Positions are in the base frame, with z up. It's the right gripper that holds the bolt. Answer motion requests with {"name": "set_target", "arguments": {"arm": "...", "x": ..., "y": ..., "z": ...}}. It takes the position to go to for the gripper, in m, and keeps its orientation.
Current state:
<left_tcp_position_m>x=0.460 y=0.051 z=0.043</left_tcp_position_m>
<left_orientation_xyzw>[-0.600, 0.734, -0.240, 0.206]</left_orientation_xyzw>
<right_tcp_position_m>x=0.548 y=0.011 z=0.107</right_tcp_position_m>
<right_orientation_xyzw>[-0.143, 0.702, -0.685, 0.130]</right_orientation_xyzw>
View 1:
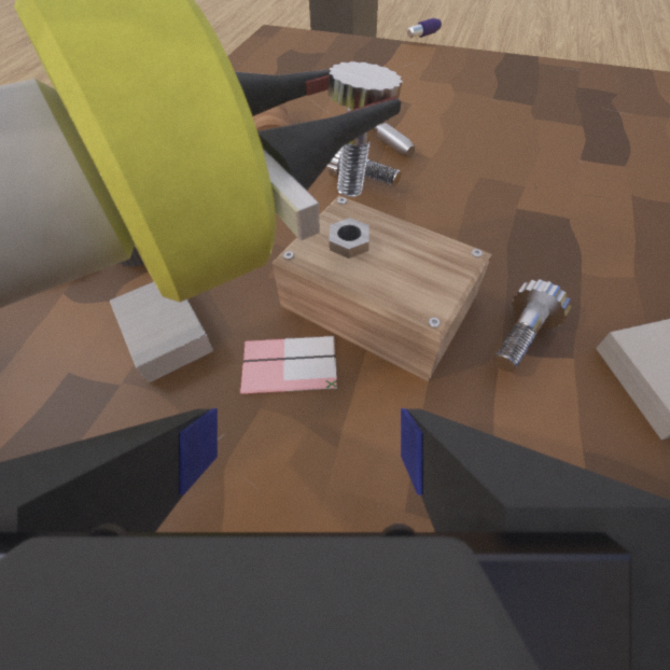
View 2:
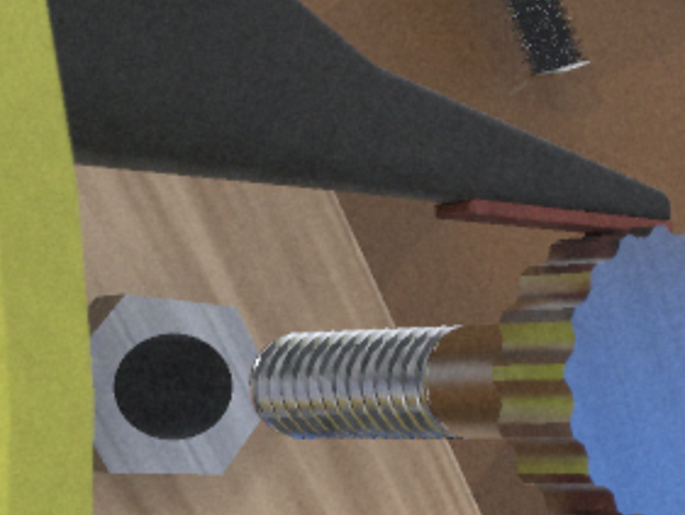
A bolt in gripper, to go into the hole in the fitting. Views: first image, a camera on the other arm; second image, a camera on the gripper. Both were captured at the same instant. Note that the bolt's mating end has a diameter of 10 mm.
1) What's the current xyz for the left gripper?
x=0.460 y=0.051 z=0.043
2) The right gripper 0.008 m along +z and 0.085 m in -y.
{"name": "set_target", "arguments": {"arm": "right", "x": 0.548, "y": -0.074, "z": 0.115}}
